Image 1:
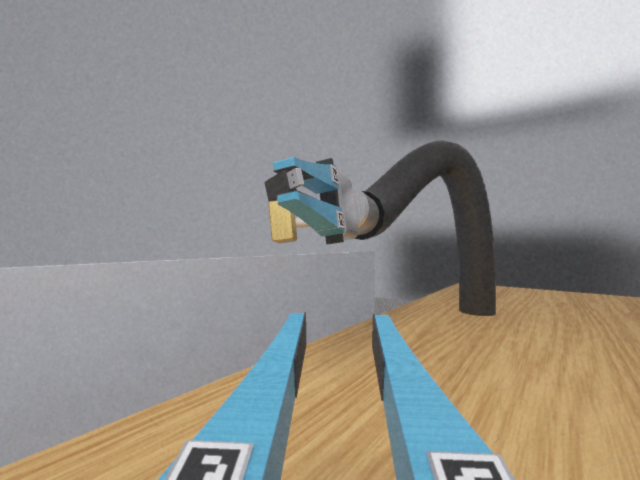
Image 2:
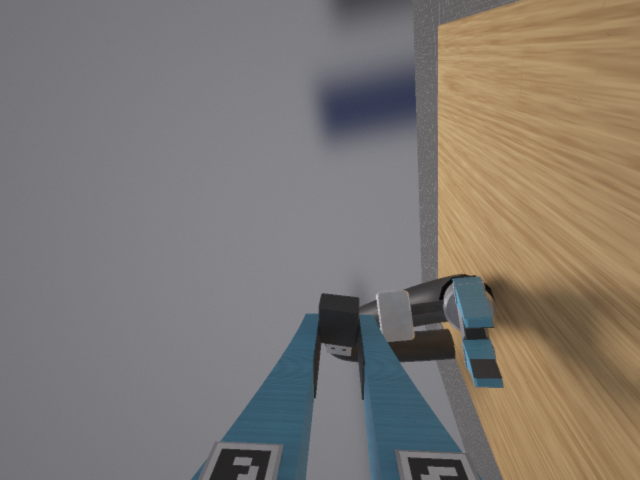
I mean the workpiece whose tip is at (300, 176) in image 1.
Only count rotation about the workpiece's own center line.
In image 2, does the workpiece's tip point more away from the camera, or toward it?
away
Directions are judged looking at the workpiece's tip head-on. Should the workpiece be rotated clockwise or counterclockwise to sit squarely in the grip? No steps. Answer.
clockwise
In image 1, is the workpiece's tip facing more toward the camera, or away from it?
toward
